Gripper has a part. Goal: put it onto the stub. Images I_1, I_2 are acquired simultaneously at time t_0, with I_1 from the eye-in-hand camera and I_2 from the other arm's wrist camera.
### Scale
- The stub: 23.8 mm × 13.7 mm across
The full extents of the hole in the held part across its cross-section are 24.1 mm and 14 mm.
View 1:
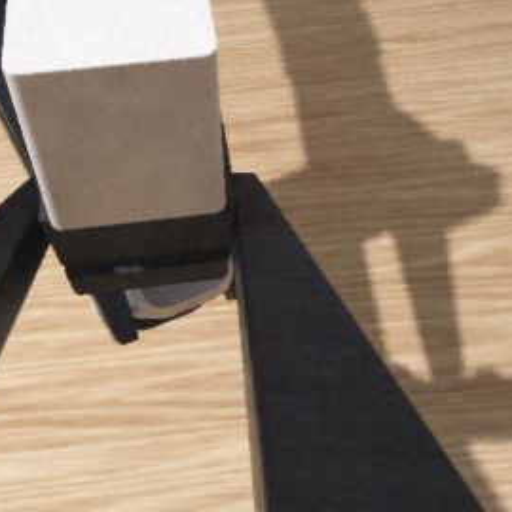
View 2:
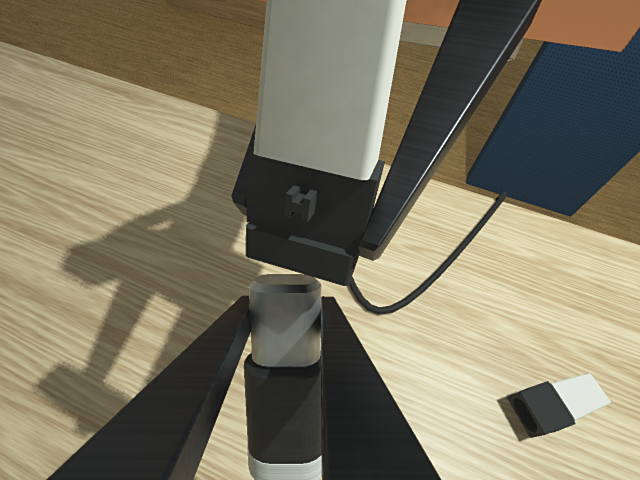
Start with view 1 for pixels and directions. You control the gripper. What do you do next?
Swing the part's rear end 13° right and 15° toward the bottom of the picture, pivoting on its leading end. Roll it 15° counterclockwise, as seen from its rear end. Shift the part 10.0 mm right and 6.3 mm toward the bottom of the picture. Then slide it straight on.
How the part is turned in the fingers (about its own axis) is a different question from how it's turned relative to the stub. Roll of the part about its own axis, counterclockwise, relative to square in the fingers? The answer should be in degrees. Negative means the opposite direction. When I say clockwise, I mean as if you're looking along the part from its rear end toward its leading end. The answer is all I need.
7
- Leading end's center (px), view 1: (148, 238)
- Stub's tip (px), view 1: (184, 275)
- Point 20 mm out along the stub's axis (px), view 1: (207, 269)
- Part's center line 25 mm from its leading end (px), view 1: (138, 181)
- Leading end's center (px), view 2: (306, 253)
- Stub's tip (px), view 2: (285, 279)
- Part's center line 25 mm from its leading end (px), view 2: (316, 172)
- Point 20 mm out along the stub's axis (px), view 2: (284, 218)
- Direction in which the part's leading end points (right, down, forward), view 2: [-0.13, 0.83, 0.54]
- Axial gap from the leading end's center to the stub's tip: 11.7 mm
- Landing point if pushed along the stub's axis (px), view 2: (306, 290)
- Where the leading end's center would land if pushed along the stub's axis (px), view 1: (139, 244)
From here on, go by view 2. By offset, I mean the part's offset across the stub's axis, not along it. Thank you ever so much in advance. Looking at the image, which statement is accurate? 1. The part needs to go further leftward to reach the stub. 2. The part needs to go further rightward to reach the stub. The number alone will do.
1
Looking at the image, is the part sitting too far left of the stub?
No
